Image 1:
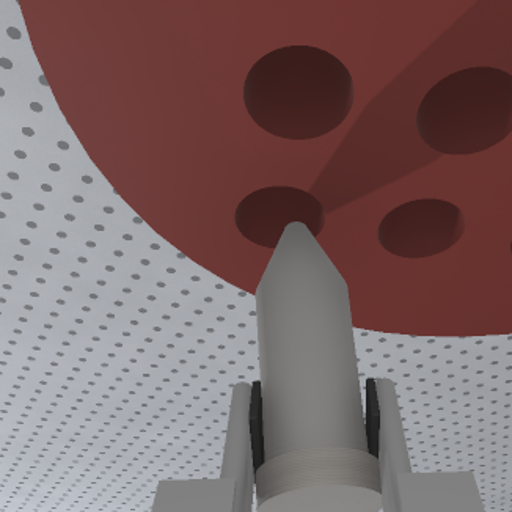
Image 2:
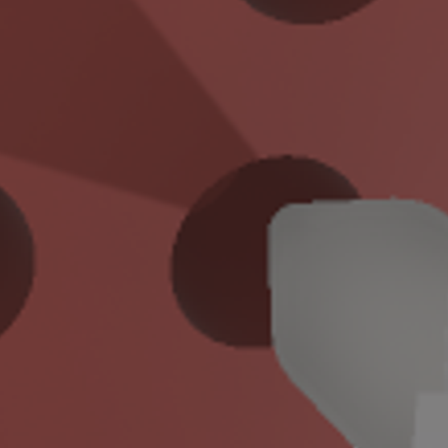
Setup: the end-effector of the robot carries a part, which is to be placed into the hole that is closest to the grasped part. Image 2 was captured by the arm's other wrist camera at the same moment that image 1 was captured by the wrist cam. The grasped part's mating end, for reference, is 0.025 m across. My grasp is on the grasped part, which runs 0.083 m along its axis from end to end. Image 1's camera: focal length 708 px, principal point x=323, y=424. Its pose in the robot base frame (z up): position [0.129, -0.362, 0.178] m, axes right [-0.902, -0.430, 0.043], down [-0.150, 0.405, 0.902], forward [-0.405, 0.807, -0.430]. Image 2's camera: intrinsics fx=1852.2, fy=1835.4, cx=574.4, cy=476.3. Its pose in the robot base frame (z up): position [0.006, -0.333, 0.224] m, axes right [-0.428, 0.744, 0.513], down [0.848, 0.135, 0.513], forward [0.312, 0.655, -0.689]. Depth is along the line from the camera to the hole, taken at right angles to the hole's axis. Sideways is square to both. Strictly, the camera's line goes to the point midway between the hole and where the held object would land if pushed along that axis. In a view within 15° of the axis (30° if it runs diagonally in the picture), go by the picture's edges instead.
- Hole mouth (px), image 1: x=280, y=219
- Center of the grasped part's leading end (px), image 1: x=295, y=229
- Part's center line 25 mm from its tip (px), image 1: x=302, y=302
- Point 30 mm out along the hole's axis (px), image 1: x=282, y=307
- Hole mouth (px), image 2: x=272, y=254
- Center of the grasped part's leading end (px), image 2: x=293, y=228
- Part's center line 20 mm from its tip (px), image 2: x=367, y=296
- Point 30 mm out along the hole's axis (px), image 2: x=383, y=372
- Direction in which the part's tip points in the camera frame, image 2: [-0.52, -0.47, 0.71]
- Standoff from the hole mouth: 2 mm
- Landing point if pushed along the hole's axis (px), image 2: x=285, y=220
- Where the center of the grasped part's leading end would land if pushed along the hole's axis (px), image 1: x=295, y=223

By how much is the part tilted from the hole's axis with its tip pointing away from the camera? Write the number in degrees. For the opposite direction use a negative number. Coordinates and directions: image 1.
0

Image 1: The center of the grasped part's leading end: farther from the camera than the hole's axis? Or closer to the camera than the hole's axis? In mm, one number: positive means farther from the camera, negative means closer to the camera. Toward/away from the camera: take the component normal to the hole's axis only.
2

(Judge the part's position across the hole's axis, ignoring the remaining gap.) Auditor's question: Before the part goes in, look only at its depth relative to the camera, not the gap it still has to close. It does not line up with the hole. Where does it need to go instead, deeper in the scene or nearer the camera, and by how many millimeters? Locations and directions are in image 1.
Nearer the camera, 2 mm

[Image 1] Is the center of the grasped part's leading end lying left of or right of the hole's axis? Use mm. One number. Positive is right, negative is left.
4

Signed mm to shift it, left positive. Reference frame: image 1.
4 mm

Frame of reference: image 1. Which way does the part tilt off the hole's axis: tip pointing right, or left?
Left

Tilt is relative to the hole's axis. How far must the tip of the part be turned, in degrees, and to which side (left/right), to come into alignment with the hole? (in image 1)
3 degrees, right

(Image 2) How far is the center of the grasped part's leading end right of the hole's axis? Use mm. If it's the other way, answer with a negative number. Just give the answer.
4

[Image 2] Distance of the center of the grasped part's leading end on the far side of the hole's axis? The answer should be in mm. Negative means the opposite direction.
-2

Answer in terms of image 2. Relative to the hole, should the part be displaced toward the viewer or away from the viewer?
Away from the viewer
